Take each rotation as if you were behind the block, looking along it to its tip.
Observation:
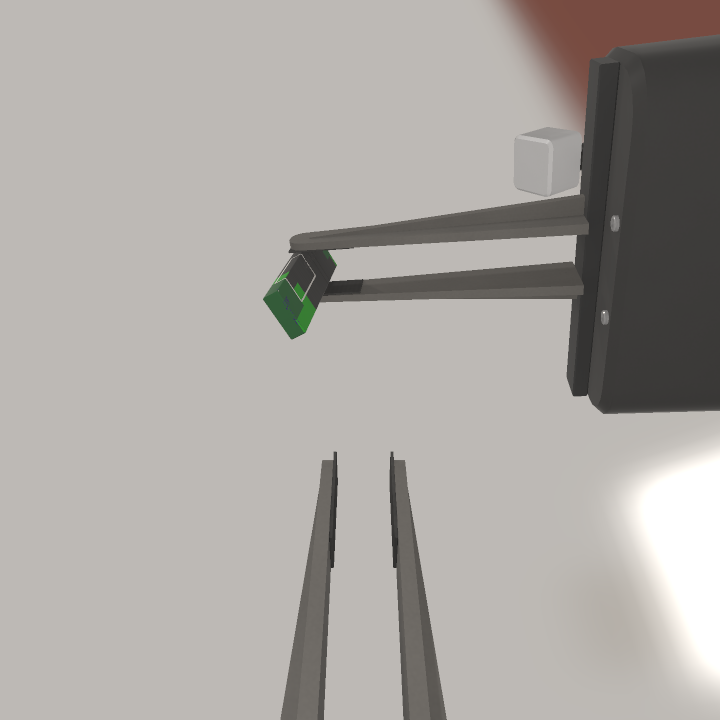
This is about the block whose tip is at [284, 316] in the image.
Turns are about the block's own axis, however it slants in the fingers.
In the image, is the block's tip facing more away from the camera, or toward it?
Toward

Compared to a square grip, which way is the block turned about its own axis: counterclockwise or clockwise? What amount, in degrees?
24° clockwise
